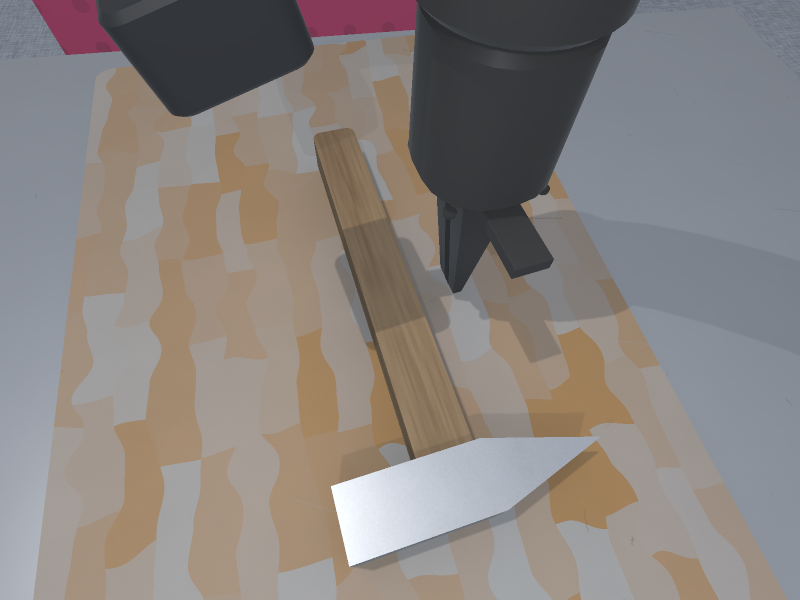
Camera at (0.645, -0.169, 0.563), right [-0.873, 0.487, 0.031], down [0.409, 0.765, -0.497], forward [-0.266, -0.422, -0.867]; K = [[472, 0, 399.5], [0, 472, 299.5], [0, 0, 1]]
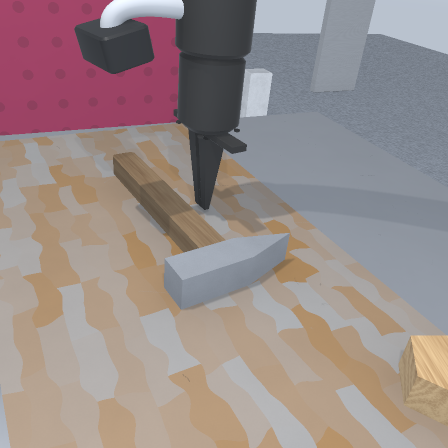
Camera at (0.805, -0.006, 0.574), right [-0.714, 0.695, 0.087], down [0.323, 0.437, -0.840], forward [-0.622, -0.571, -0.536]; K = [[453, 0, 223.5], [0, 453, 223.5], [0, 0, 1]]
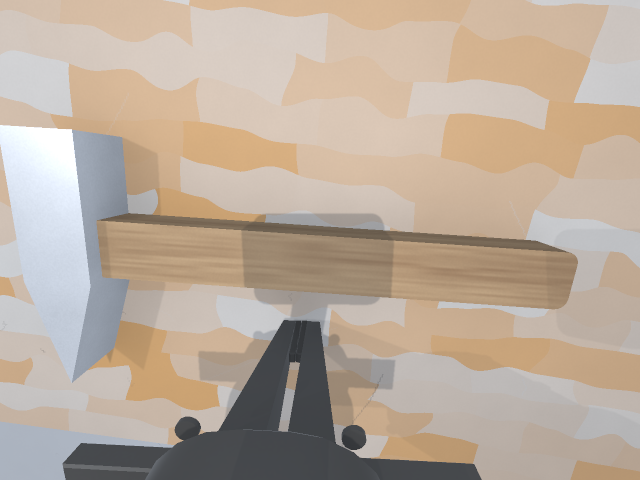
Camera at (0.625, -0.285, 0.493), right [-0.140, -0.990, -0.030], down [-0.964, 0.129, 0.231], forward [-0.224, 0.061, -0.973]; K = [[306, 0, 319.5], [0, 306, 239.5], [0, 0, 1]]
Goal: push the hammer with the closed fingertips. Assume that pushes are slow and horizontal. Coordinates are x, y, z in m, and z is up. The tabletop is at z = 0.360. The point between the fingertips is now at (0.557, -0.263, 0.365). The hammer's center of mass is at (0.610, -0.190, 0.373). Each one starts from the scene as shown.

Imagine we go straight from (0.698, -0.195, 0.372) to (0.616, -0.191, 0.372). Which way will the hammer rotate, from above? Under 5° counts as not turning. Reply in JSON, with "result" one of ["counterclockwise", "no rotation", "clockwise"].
{"result": "no rotation"}

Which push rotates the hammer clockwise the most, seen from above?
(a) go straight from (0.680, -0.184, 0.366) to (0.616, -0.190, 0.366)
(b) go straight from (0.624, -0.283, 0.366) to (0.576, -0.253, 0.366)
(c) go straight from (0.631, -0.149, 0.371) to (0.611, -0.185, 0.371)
(b)

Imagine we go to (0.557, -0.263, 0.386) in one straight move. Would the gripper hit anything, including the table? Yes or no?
No
